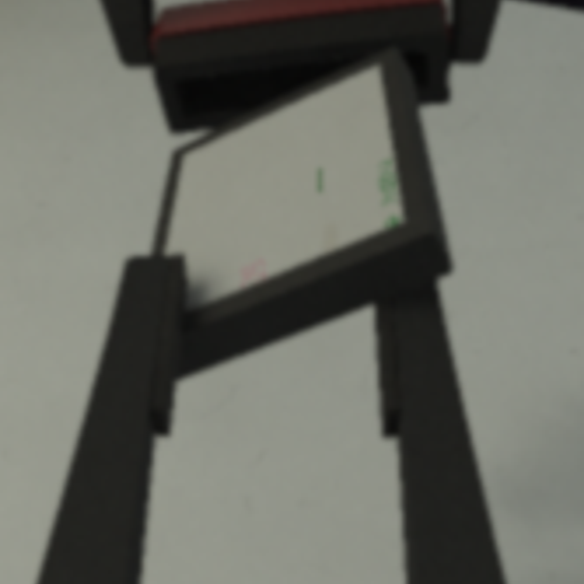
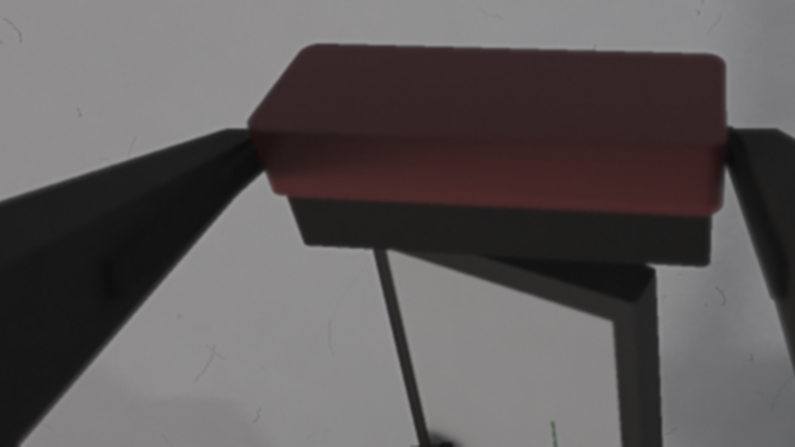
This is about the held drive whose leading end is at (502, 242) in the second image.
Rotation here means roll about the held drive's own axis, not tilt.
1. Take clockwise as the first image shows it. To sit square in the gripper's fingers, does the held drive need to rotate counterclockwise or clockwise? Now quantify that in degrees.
Clockwise, 28°
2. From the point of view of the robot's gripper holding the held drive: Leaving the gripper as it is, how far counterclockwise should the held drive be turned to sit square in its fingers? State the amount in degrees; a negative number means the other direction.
-28
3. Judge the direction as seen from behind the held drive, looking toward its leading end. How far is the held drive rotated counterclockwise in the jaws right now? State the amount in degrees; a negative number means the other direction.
28
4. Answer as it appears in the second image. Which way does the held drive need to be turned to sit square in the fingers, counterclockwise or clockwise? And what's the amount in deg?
Counterclockwise, 28°
